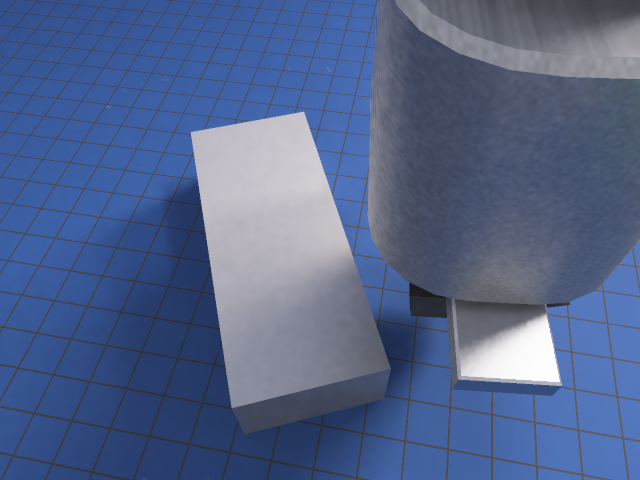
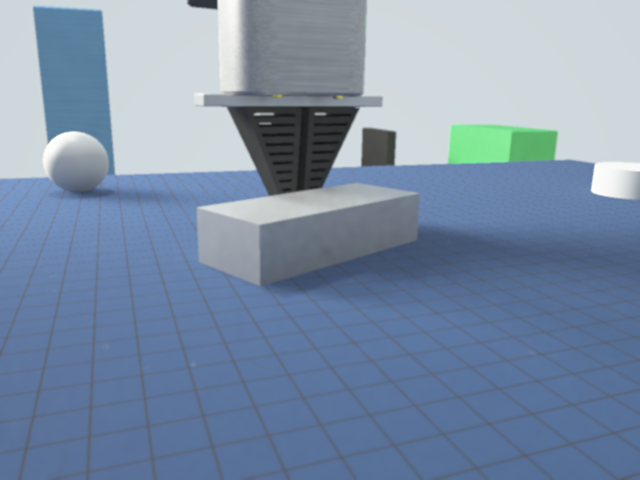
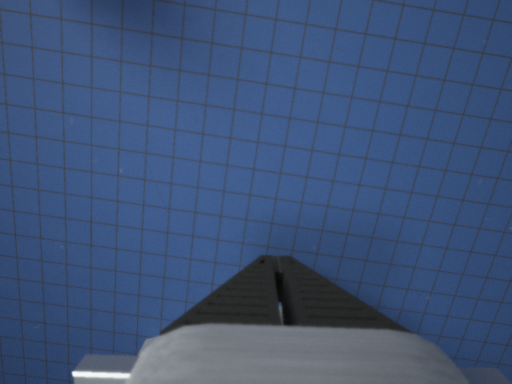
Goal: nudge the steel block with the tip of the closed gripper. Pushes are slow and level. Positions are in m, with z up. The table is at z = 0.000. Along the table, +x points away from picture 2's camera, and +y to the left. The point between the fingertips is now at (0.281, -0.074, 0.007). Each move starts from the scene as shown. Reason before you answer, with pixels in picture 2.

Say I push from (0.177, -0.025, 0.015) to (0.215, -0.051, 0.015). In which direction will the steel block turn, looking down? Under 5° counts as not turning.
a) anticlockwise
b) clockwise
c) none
Center of mass: (317, 225)
Path: (150, 247) to (232, 225)
Looking along the push, its line passes 0.022 m left of the center of mass.
Pushing on the left turns it clockwise.
Answer: b

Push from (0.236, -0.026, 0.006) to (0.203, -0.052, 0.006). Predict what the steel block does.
Center of mass: (317, 225)
Path: (187, 233) to (232, 253)
Looking along the push, its line passes 0.045 m right of the center of mass.
Pushing on the right turns it counterclockwise.
Answer: It slides, and turns counterclockwise by about 25° (seen from above).

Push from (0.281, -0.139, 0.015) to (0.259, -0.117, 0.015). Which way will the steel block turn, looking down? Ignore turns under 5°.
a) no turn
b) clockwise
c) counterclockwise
Center of mass: (317, 225)
Path: (407, 200) to (372, 207)
The line of the push goes through the center of mass.
That leaves almost no lever to turn it.
Answer: a

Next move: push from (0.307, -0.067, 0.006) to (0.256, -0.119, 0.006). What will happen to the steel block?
Center of mass: (317, 225)
Path: (283, 205) to (375, 226)
Looking along the push, its line passes 0.040 m left of the center of mass.
Pushing on the left turns it clockwise.
Answer: It slides, and turns clockwise by about 30° (seen from above).
